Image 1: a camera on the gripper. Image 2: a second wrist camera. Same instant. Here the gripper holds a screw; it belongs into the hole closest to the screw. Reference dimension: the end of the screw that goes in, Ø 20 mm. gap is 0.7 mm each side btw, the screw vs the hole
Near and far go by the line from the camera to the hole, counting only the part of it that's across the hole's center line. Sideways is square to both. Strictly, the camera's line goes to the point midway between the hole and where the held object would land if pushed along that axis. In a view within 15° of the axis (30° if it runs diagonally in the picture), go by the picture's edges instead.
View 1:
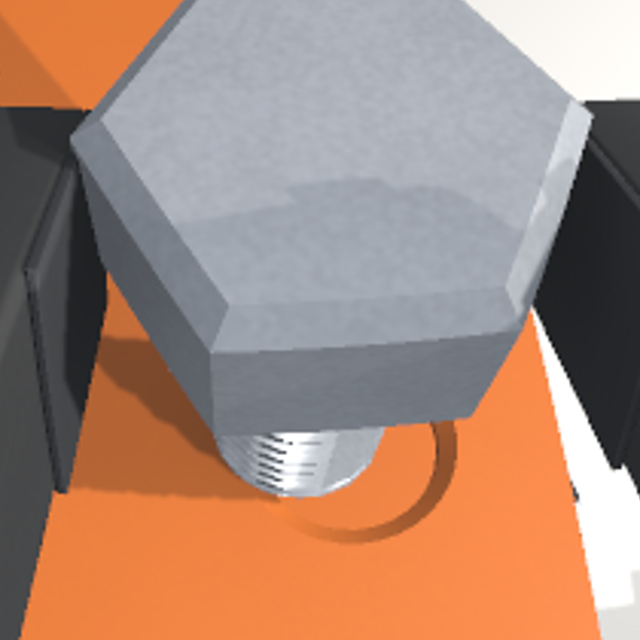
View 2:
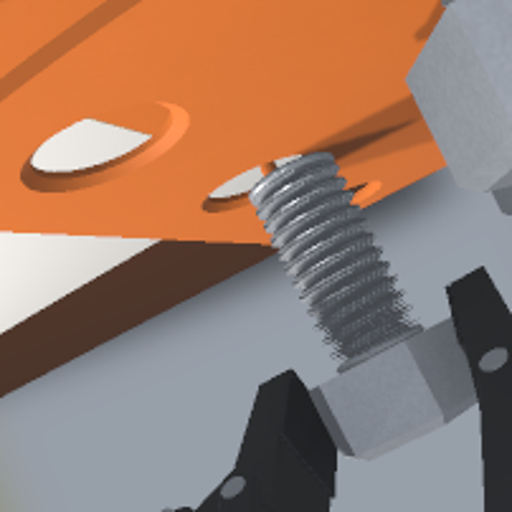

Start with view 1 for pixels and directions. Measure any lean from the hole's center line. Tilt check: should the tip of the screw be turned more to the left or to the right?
left

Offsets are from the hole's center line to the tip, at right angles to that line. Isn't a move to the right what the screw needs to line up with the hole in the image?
Yes
